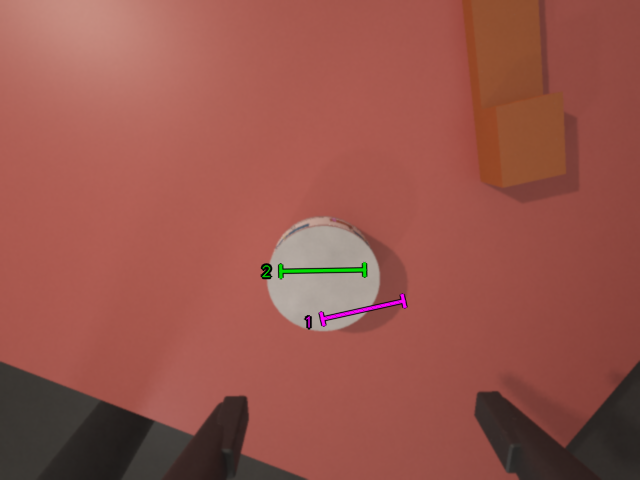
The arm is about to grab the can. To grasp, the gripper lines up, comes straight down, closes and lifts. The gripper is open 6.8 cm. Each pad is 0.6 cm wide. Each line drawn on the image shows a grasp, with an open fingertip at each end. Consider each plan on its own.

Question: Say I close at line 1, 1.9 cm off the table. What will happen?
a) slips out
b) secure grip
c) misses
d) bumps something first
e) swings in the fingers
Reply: d

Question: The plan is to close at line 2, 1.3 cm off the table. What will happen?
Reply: A finger hits the can on the way in.

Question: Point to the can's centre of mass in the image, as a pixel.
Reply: (323, 272)
